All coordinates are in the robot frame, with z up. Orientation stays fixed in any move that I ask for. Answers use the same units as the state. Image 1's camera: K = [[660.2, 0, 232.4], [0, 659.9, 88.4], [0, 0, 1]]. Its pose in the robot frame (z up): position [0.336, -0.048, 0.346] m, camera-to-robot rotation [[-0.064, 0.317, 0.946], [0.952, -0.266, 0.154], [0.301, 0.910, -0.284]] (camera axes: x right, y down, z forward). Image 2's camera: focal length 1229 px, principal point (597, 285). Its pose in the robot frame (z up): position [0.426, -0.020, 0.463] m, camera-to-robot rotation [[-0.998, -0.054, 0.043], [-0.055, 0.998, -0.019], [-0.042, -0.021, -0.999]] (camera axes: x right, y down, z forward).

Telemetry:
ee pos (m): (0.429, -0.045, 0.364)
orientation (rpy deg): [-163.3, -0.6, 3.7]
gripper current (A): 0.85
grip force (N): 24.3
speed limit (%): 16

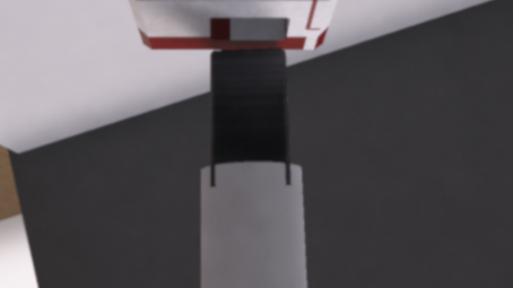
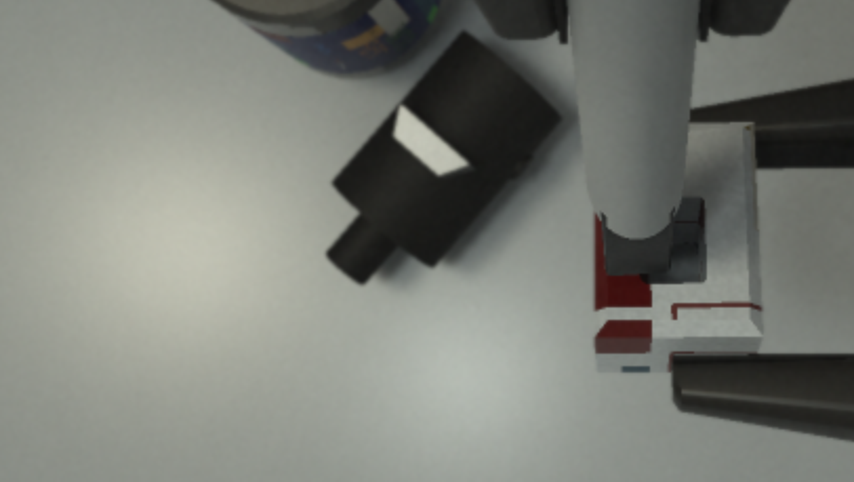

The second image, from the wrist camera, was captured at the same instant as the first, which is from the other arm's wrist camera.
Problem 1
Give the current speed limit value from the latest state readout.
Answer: 16%
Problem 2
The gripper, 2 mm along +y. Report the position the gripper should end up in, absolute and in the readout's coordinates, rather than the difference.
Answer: (0.429, -0.043, 0.364)
